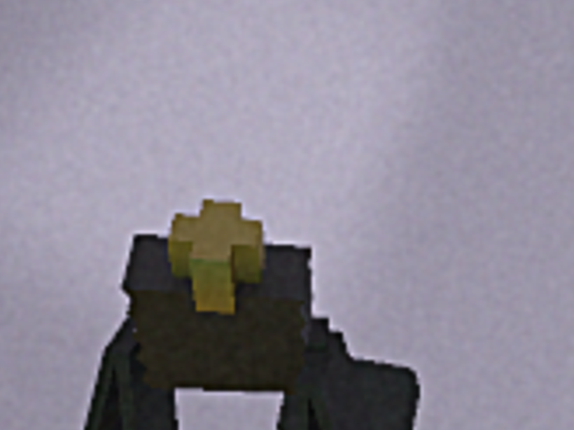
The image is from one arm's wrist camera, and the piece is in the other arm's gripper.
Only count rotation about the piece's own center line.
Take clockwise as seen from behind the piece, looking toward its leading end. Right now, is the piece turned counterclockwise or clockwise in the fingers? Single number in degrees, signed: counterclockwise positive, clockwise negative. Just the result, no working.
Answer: -10

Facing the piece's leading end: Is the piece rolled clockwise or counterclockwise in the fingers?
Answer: counterclockwise

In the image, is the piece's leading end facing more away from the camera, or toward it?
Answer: toward

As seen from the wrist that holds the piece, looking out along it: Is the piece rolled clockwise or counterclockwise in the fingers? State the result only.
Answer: clockwise

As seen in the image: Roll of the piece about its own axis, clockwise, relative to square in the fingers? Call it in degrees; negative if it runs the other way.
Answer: -10
